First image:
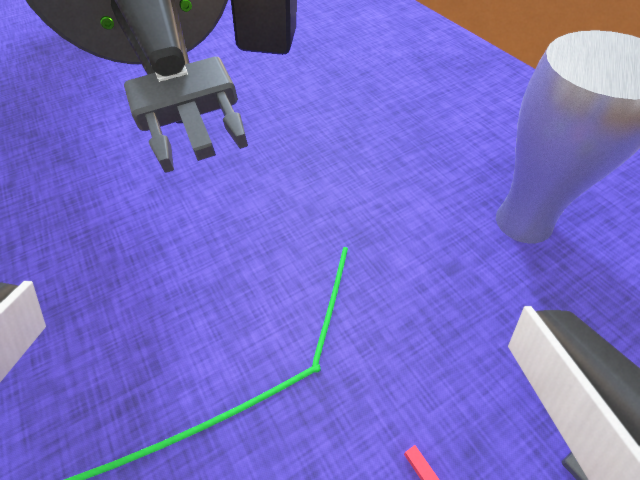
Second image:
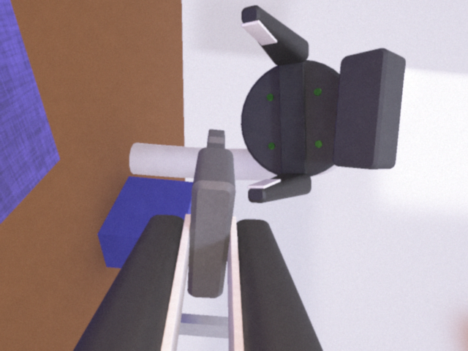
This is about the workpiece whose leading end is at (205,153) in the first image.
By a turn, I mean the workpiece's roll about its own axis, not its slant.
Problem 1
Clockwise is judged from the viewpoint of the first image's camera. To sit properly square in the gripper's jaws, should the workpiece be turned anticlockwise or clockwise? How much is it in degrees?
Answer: 1.1° clockwise
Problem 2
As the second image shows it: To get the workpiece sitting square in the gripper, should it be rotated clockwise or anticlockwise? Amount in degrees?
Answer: 1.1° anticlockwise
